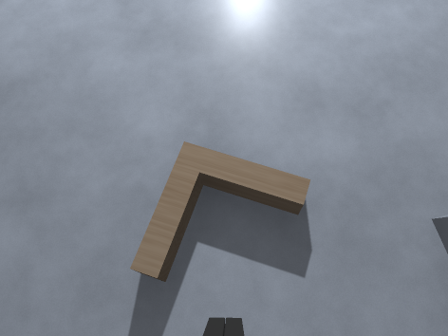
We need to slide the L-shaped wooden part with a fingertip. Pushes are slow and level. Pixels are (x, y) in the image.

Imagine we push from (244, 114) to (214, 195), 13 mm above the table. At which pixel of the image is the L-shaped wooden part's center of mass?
(210, 198)

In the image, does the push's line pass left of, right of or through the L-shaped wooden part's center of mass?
Through it

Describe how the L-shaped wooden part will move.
It slides along with almost no turn.
